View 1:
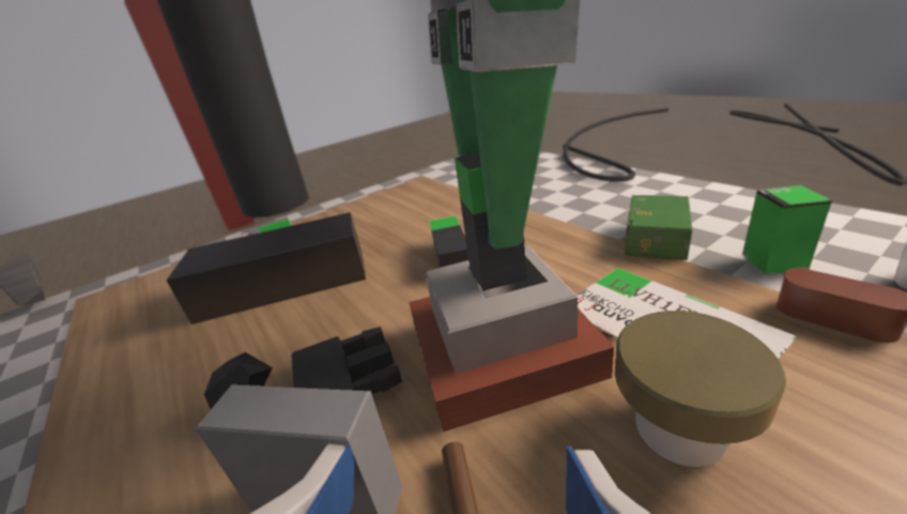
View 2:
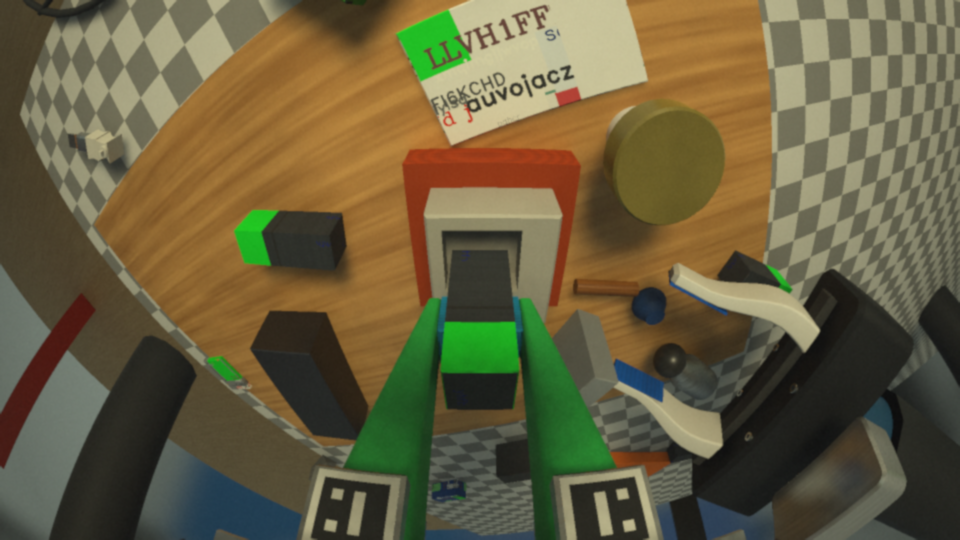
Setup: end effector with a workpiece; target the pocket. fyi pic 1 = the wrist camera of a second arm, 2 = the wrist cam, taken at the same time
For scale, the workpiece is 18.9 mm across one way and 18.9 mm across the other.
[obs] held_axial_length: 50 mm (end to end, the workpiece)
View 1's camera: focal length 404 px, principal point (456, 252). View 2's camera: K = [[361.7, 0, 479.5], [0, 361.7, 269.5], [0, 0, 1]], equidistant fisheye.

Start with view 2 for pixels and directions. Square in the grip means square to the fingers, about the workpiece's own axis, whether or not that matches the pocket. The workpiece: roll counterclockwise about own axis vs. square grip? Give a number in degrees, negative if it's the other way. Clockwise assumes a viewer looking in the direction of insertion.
0

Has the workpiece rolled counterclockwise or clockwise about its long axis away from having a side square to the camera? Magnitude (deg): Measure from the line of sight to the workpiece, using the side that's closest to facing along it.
0°

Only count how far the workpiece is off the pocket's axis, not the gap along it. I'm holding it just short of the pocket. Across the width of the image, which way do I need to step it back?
To the right.

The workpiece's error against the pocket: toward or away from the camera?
Away

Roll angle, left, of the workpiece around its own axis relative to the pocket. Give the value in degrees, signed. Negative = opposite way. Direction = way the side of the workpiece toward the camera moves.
0
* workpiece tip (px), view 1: (497, 274)
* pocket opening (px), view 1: (505, 273)
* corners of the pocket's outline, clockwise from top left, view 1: (466, 266), (522, 252), (548, 281), (485, 298)
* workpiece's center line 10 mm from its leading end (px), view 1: (495, 254)
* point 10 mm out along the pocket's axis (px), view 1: (503, 253)
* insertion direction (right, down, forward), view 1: [0.13, 0.87, 0.48]
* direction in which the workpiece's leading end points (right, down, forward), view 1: [0.14, 0.87, 0.48]
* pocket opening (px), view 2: (481, 262)
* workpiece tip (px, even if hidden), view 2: (480, 270)
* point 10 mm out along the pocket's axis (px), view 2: (481, 281)
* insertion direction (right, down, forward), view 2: [0.00, -0.62, 0.78]
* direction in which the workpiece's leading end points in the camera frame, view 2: [0.00, -0.62, 0.78]
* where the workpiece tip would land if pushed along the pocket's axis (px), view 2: (480, 270)
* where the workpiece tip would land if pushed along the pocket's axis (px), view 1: (497, 275)
